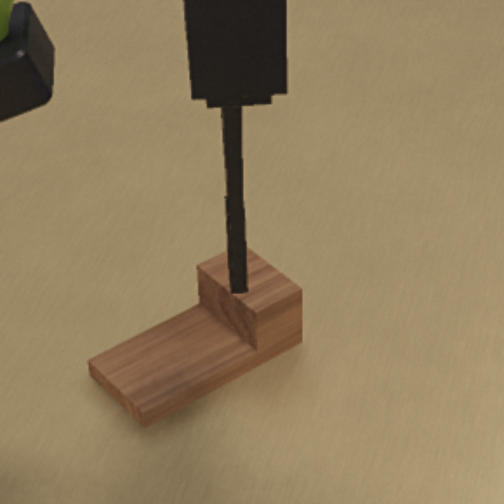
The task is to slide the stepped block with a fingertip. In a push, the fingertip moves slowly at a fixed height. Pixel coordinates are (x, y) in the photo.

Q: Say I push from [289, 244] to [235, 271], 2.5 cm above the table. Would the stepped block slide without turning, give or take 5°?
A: No
